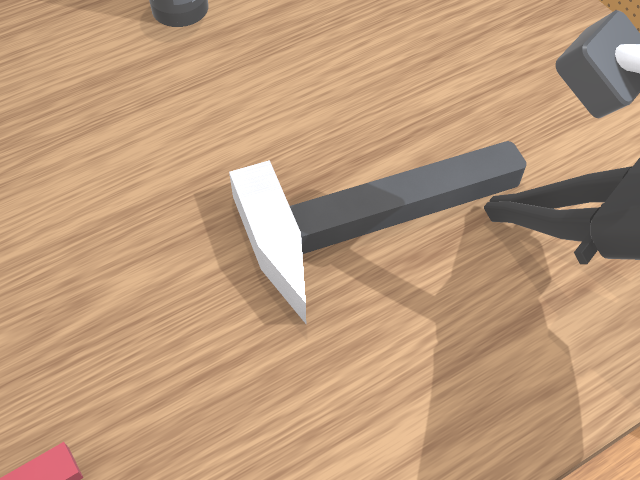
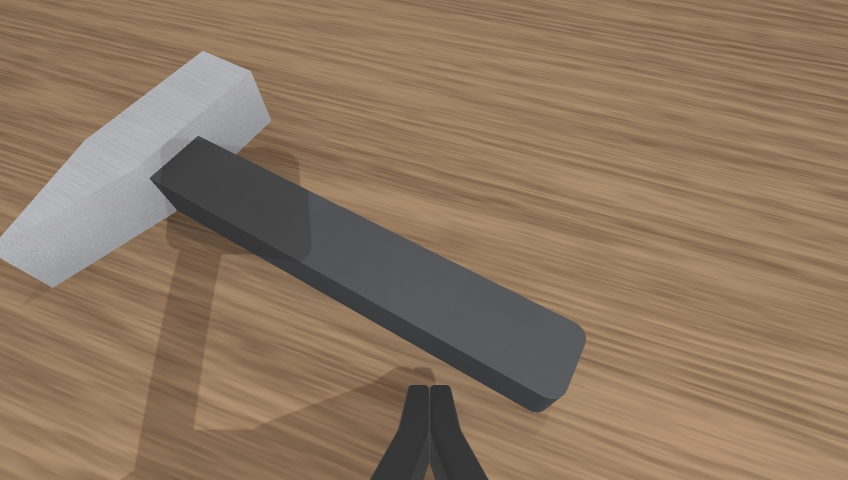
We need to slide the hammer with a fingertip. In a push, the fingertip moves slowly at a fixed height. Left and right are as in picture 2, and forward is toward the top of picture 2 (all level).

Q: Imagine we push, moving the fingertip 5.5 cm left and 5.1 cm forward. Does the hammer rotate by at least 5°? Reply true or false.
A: false

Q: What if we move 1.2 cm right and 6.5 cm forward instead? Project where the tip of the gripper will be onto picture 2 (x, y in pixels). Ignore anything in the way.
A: (456, 236)

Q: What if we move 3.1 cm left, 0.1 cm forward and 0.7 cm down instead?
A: (339, 405)

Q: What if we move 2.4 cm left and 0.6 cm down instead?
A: (360, 407)
